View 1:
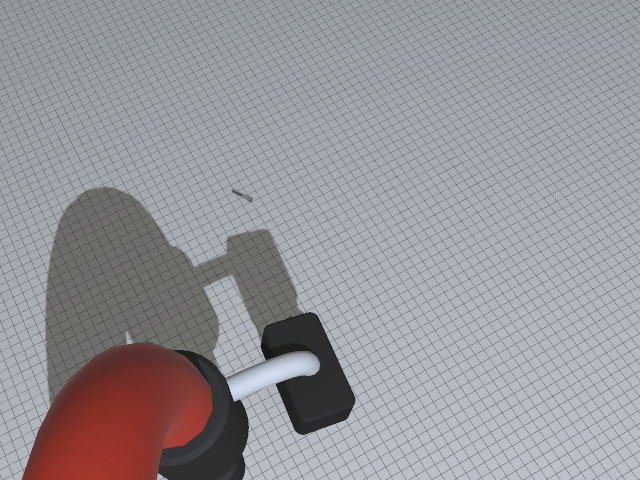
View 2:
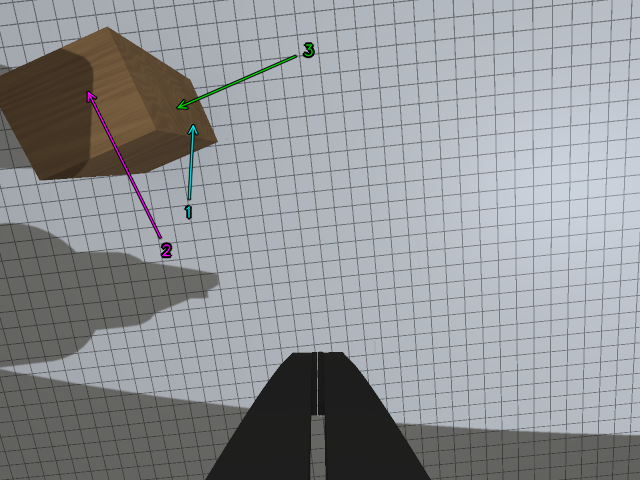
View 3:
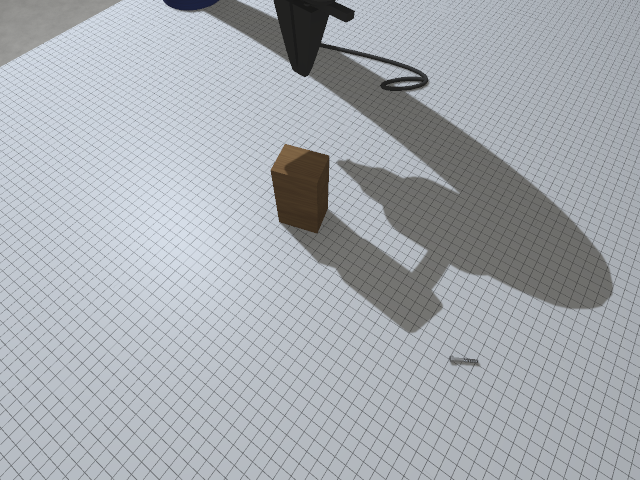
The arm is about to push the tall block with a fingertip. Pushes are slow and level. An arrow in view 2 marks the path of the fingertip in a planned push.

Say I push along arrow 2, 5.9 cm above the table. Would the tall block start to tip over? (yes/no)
yes
